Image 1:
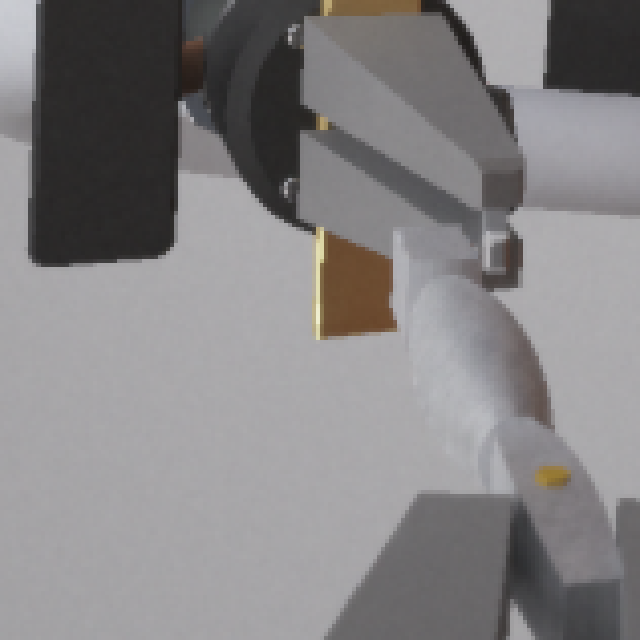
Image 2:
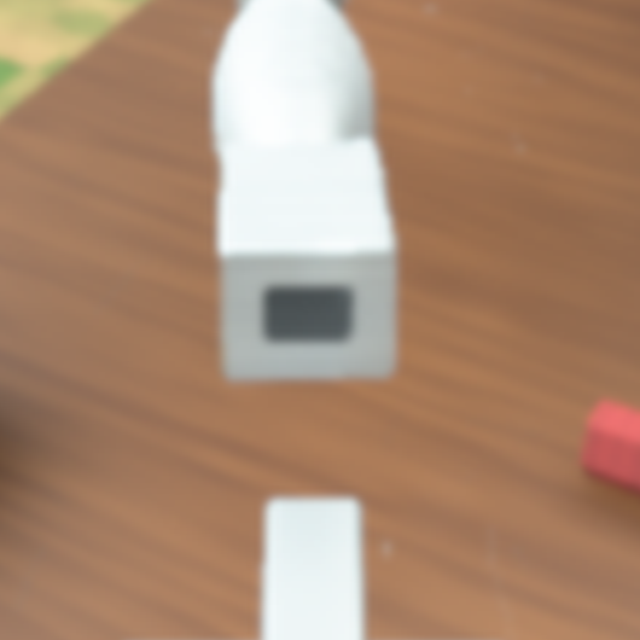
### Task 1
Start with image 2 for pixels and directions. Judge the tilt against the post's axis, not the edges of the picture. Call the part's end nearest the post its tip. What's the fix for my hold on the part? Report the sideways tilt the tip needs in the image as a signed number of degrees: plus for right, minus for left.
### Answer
-2°

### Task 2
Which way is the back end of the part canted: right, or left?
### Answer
It's canted left.

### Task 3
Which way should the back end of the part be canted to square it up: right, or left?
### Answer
It should be canted right.

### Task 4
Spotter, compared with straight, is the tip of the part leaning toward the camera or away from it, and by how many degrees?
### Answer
Toward the camera, 9°

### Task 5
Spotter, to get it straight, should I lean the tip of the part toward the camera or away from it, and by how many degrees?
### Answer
Away from the camera, 9°

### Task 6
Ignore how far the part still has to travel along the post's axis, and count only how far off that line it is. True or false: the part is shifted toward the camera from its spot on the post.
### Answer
True
